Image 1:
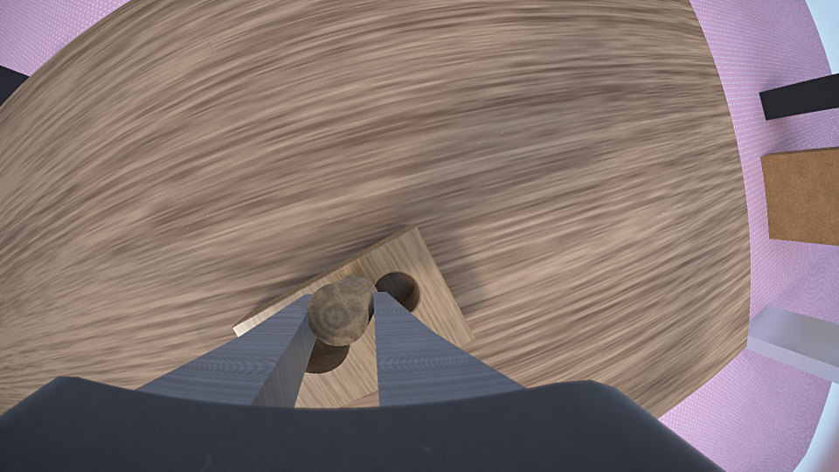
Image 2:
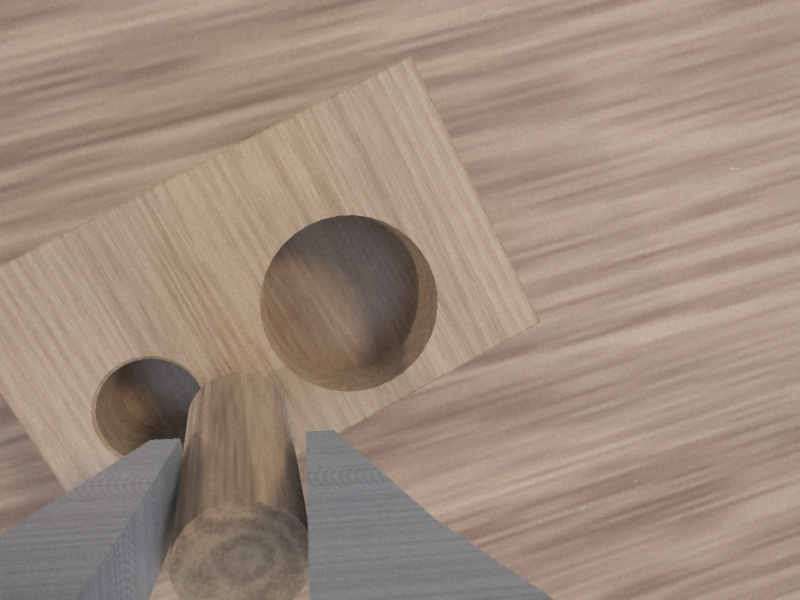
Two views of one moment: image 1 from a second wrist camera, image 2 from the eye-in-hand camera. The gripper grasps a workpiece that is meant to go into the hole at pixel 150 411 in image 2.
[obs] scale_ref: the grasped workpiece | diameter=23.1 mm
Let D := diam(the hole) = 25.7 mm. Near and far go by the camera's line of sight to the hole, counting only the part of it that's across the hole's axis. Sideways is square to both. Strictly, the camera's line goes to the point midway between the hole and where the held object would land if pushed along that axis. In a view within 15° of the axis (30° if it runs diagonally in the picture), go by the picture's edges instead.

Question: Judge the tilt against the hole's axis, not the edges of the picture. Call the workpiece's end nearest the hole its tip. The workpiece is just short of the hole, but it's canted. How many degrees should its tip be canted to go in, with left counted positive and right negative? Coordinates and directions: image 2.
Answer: -7°
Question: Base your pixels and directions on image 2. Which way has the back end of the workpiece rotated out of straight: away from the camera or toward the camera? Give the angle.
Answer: Away from the camera, 6°
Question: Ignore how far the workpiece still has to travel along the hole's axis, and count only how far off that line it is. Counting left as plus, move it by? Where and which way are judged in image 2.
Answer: 19.3 mm
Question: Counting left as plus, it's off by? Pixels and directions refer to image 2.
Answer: -19.3 mm
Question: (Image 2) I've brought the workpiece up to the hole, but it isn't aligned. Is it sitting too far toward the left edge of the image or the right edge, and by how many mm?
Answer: The right edge, 19.3 mm
